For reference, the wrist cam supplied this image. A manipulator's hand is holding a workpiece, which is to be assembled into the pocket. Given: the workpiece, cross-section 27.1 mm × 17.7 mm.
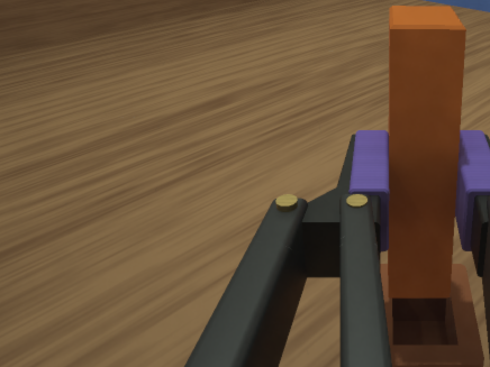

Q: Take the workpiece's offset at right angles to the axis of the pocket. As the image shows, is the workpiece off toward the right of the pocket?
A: No
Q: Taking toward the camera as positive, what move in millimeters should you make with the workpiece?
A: 3.3 mm
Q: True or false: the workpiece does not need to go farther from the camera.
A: True
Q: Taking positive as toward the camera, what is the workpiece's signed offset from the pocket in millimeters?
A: -3.3 mm
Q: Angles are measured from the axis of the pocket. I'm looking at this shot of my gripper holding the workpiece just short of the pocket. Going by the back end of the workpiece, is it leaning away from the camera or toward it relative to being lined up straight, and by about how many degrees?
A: Away from the camera, 3°
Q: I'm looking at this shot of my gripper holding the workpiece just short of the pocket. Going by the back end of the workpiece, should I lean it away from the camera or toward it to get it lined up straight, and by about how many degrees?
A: Toward the camera, 3°
